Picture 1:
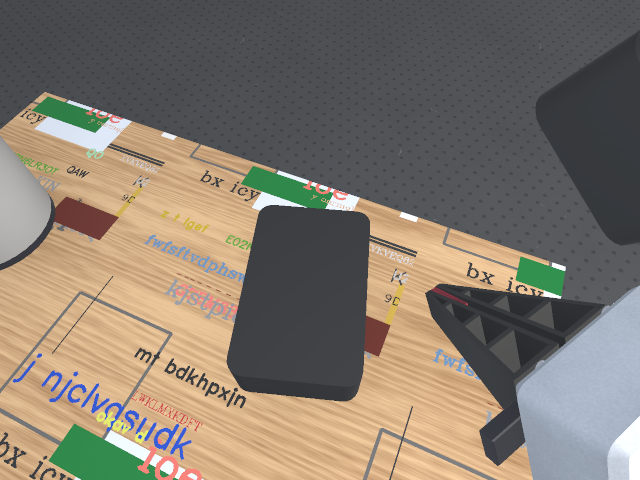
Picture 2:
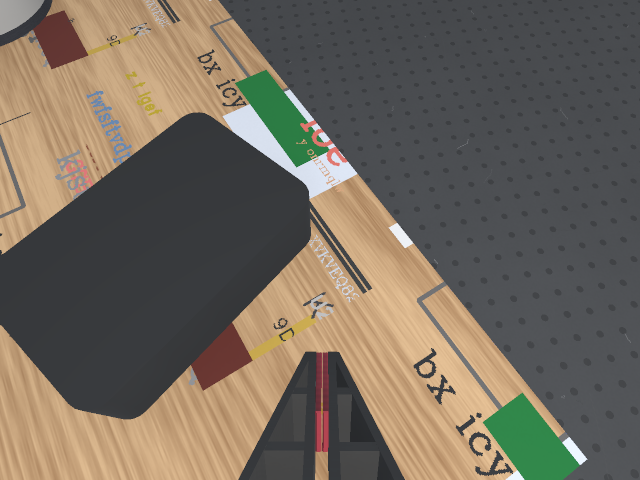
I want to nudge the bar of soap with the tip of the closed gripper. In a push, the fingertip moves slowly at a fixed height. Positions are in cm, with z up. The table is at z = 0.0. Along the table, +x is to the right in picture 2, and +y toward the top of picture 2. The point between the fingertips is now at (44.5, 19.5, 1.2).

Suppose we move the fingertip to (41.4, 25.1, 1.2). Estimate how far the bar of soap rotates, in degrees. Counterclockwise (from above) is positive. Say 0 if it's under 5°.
27
